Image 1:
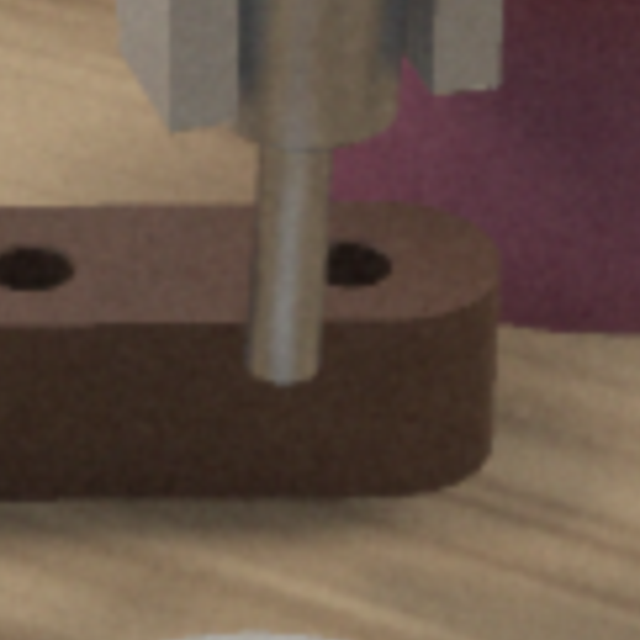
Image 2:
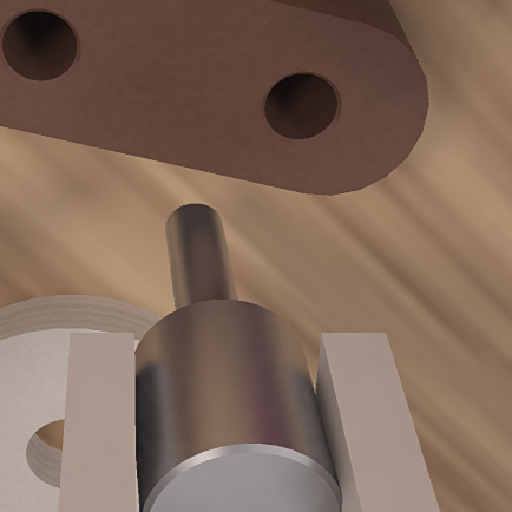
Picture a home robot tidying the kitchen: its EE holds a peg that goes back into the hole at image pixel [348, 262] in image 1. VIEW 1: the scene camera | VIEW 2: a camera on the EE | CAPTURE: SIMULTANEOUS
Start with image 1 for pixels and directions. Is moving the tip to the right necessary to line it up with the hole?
yes

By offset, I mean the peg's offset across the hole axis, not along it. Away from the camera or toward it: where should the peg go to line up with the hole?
Away from it

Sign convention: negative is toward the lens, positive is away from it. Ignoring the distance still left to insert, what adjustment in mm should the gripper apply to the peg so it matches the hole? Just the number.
17.8

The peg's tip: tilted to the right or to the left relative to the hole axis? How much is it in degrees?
2° left

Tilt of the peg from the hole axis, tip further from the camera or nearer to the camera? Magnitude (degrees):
1° nearer

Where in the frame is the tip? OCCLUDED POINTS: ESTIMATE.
(281, 362)

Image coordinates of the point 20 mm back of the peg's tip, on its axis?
(294, 167)

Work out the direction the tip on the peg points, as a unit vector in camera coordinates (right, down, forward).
[0.03, 0.88, 0.48]

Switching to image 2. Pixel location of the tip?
(193, 228)

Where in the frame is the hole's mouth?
(301, 108)

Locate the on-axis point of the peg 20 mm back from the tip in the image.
(210, 330)

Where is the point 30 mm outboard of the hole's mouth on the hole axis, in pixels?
(341, 257)

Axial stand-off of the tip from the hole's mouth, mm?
0.3 mm

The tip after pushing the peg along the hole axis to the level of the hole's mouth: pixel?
(193, 226)

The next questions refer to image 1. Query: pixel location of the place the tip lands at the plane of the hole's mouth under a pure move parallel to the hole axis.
(281, 365)

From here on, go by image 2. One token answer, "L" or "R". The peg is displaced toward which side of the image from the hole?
L

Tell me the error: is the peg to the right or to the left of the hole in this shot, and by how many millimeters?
To the left, 13.9 millimeters
